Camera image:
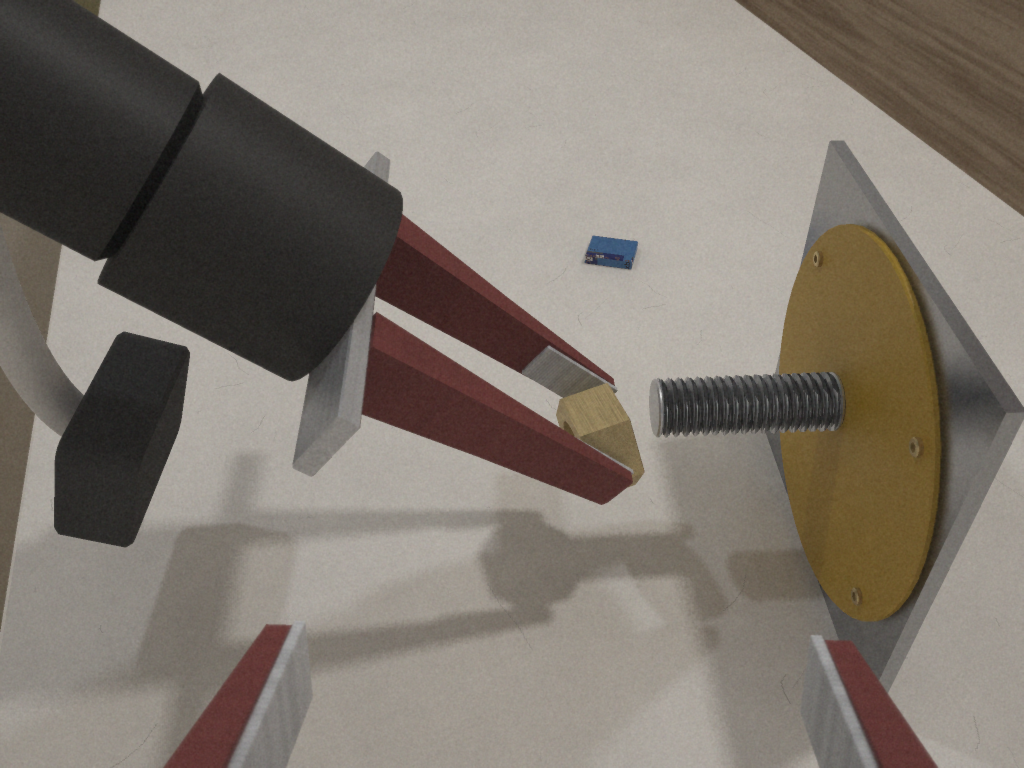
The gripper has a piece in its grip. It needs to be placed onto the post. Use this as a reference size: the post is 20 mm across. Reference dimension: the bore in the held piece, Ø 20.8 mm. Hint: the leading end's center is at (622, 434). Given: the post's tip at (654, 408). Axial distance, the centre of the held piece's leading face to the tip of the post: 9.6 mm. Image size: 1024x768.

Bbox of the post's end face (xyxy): [649, 380, 659, 435]
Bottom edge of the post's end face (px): (655, 435)
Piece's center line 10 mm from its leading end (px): (594, 444)
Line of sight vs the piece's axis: 77.3°
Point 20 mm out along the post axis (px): (592, 410)
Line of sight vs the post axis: 80.0°
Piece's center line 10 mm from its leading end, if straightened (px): (592, 435)
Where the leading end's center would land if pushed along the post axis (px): (651, 433)
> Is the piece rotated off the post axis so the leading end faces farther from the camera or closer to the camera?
Farther
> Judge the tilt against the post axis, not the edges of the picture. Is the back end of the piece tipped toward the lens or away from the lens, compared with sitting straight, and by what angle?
Toward the lens, 5.4°
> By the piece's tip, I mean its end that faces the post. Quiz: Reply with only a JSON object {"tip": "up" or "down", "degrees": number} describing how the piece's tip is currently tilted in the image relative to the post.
{"tip": "up", "degrees": 16.6}
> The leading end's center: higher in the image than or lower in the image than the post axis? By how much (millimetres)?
Lower, 8.2 mm
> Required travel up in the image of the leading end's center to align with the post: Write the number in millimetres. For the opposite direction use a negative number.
8.2
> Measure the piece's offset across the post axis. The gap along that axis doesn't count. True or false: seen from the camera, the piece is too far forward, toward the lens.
False
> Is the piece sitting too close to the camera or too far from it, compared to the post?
Too far
